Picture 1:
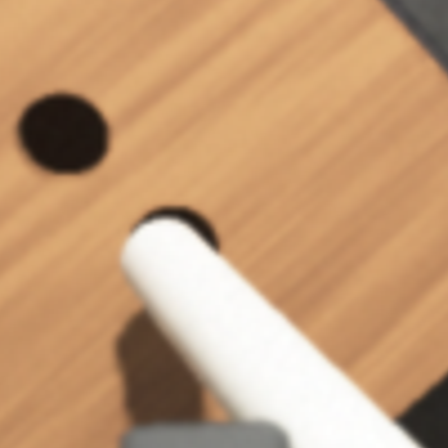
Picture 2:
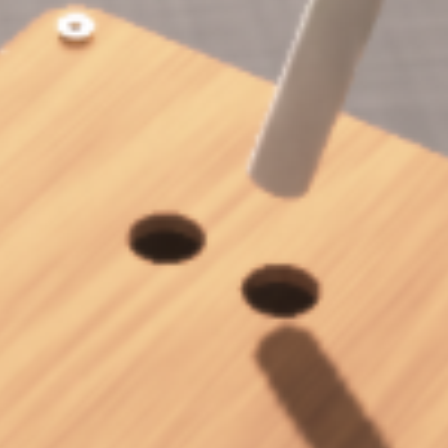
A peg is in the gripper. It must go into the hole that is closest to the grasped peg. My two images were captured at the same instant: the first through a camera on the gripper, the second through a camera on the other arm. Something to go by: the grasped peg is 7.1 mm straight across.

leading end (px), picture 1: x=162, y=260
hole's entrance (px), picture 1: x=173, y=249
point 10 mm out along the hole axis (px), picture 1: x=166, y=283
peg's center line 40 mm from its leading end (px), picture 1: x=308, y=424
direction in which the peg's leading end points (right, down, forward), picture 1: [-0.40, -0.14, 0.90]
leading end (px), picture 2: x=278, y=178
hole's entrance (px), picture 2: x=281, y=290
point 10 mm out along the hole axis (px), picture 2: x=285, y=220
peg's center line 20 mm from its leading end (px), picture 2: x=338, y=22
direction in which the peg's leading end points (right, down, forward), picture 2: [-0.33, 0.82, 0.46]
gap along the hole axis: 13.2 mm
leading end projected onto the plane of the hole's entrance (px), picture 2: x=272, y=271
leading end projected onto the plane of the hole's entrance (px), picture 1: x=172, y=217
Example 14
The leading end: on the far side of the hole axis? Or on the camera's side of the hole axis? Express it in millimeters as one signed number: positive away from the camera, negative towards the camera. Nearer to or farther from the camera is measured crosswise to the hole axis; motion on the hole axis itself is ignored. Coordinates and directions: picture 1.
-3.0
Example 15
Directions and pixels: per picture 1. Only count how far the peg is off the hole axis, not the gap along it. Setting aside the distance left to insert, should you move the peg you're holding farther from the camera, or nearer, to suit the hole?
Farther
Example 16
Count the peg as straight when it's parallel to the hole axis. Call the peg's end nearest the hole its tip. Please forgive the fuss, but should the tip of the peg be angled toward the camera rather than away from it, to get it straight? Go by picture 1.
Yes
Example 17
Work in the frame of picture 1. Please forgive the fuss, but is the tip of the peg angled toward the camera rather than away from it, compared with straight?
No
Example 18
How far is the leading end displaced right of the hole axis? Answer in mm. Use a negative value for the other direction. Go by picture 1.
-0.7
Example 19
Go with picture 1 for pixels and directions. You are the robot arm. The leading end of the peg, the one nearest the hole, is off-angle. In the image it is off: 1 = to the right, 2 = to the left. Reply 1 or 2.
2
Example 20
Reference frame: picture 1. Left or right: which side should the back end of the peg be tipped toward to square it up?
Left
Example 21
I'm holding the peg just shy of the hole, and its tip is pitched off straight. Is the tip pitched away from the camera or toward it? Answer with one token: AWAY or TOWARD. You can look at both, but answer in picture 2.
TOWARD
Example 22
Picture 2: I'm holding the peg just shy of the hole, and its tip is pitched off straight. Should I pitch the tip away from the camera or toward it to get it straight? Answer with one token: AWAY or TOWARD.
AWAY
